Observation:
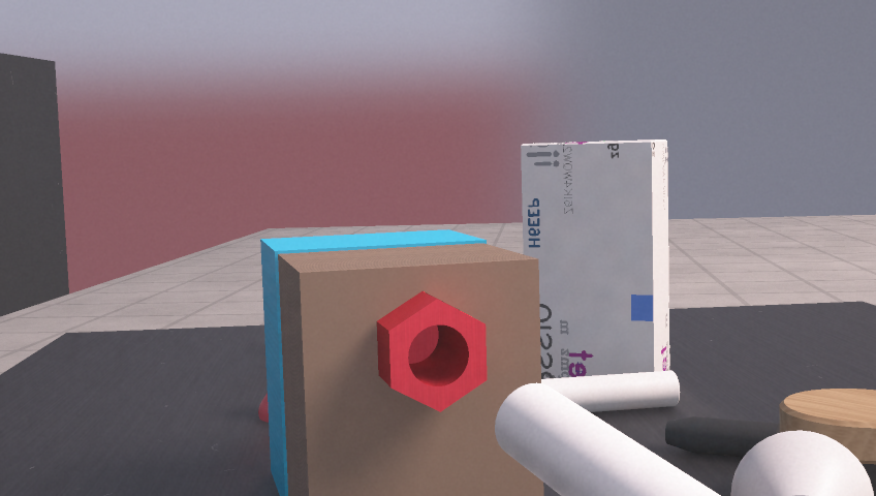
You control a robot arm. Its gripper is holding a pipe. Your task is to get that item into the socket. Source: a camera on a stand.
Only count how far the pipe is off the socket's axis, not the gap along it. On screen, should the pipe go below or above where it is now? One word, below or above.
below
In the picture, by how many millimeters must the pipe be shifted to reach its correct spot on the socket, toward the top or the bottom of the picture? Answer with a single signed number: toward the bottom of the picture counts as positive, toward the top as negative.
+1 mm
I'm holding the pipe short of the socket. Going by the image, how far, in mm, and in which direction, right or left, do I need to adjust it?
1 mm, right
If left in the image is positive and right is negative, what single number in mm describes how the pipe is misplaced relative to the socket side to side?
+1 mm
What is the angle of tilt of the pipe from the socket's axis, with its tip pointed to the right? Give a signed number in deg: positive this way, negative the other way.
-12.4
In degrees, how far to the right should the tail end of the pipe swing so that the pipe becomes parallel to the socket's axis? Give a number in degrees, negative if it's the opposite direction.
-12.4
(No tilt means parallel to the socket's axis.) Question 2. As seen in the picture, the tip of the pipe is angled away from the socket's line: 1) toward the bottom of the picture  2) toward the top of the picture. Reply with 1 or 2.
2
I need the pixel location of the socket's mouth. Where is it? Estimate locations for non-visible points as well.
(438, 355)
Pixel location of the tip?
(529, 420)
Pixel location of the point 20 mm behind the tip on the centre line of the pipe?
(609, 476)
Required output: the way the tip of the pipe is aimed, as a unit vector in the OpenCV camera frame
[-0.44, -0.23, 0.87]
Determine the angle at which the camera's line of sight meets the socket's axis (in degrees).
17.5°
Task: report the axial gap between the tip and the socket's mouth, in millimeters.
56 mm
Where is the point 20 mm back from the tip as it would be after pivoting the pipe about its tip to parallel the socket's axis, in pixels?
(579, 457)
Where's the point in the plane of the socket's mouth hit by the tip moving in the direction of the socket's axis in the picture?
(435, 352)
